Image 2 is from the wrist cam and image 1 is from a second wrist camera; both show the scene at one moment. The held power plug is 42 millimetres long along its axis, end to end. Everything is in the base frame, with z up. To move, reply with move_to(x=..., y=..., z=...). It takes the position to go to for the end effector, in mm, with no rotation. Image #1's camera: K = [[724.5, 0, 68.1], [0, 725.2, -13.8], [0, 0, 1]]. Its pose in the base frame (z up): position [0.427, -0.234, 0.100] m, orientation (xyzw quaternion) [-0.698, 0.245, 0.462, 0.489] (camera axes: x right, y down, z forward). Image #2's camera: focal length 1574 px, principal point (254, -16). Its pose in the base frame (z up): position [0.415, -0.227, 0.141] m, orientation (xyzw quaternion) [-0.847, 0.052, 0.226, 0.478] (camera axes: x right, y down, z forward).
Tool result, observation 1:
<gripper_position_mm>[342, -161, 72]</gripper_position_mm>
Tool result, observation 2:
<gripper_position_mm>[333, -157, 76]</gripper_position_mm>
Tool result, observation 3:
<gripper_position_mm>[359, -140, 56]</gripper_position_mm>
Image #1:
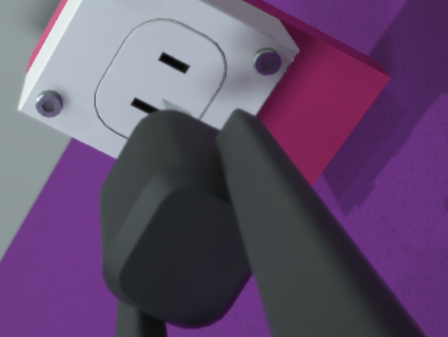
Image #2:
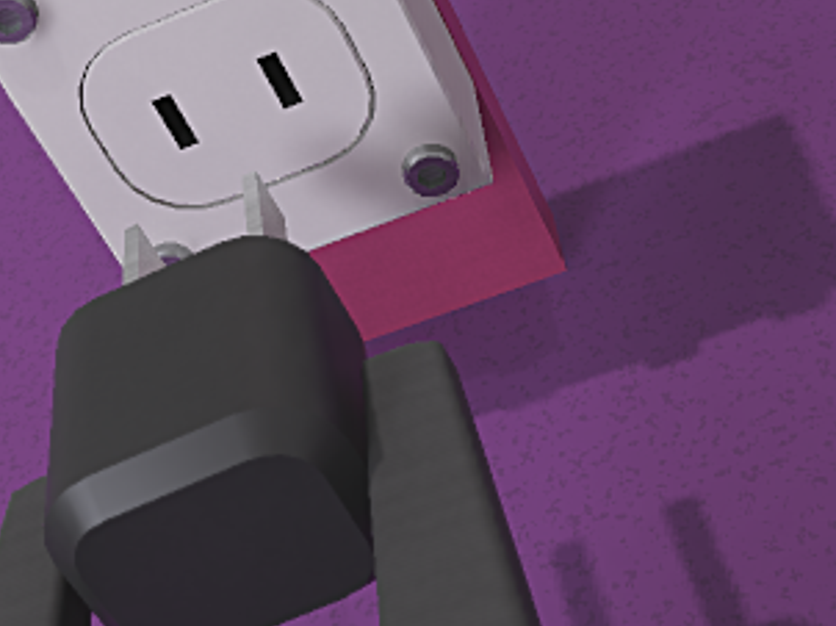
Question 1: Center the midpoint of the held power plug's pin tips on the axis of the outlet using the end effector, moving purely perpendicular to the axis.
move_to(x=360, y=-140, z=55)
